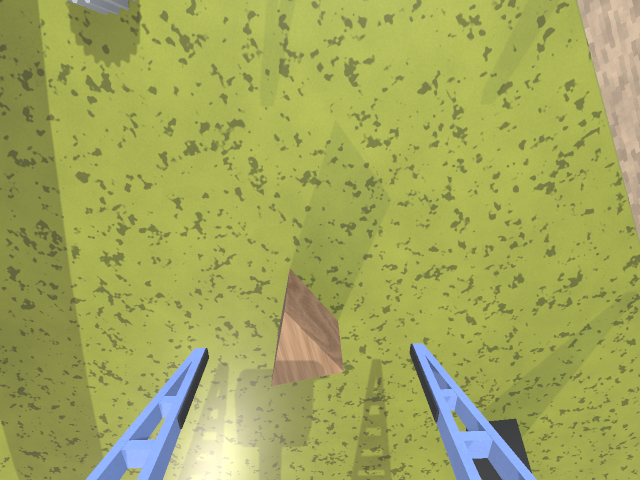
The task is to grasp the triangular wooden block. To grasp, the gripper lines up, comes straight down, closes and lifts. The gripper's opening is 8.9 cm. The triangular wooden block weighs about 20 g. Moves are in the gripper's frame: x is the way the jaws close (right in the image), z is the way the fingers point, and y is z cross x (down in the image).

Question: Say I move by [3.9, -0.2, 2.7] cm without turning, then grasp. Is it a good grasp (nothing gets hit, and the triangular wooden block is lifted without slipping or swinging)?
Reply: No.
